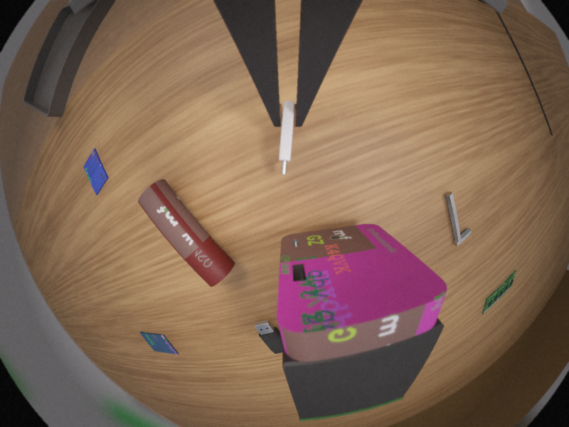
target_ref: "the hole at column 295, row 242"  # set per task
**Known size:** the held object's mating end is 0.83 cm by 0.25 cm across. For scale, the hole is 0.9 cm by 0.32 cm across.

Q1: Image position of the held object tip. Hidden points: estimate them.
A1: [283, 174]

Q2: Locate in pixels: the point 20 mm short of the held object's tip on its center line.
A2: [286, 135]

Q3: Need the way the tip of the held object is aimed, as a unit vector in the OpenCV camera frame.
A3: [-0.08, 0.97, 0.22]

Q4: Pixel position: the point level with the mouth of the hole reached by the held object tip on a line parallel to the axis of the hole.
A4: [291, 236]

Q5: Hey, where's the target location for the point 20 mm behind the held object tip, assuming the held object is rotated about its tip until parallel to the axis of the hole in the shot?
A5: [278, 135]

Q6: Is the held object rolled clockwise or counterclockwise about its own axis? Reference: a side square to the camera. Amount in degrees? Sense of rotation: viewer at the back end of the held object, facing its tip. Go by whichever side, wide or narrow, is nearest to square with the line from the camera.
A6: Can't tell exactly from this view: probably between 21° clockwise and 9° counterclockwise. A closer look or another angle would help.

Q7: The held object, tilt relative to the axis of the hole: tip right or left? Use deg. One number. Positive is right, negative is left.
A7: -11

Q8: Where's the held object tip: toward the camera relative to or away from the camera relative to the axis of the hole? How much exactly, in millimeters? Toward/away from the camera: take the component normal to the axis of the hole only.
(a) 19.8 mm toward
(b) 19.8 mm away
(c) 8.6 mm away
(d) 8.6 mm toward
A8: c

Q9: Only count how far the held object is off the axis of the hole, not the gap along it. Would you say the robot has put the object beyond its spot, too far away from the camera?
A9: Yes

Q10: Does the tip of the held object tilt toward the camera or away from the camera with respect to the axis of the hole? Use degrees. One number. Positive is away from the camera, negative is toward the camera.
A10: -1

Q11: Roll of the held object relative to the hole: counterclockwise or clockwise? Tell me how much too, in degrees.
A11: Unclear from this view: probably between 10° clockwise and 19° counterclockwise. A closer look or another angle would help.
